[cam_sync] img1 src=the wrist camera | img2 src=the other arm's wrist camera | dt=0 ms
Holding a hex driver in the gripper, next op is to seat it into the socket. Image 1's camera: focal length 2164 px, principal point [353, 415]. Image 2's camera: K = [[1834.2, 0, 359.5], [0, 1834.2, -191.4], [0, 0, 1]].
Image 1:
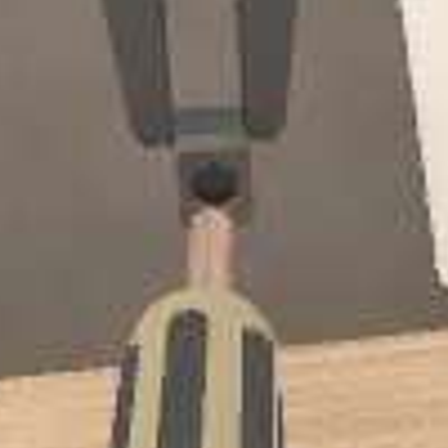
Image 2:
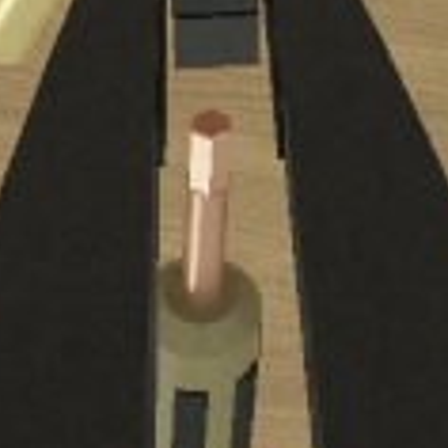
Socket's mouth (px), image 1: [215, 188]
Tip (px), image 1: [211, 224]
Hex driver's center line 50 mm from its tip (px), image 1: [199, 420]
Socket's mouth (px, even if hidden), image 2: [216, 40]
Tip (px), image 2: [211, 123]
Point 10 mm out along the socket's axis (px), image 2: [219, 108]
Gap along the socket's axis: 13.0 mm
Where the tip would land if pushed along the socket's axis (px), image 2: [207, 34]
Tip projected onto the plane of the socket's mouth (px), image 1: [207, 196]
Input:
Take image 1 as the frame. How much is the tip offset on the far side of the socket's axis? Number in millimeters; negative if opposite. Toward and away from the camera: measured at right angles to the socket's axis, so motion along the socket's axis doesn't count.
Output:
1.0
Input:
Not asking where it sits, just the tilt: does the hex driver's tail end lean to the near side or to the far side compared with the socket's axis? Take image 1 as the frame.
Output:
Far side
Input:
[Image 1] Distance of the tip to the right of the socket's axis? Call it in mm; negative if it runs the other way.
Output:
-1.1
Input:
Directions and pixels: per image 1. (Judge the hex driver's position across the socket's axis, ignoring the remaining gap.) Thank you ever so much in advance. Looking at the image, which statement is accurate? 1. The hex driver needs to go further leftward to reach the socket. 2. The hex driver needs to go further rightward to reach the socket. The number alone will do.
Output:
2
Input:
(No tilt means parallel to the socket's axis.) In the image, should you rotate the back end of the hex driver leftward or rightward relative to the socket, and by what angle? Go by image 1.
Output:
Rightward, 5°
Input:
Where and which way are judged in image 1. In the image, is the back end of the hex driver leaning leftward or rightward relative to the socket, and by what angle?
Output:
Leftward, 5°
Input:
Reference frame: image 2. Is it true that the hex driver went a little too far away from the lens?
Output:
Yes
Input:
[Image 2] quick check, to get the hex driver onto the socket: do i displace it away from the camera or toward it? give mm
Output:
toward the camera, 1.1 mm
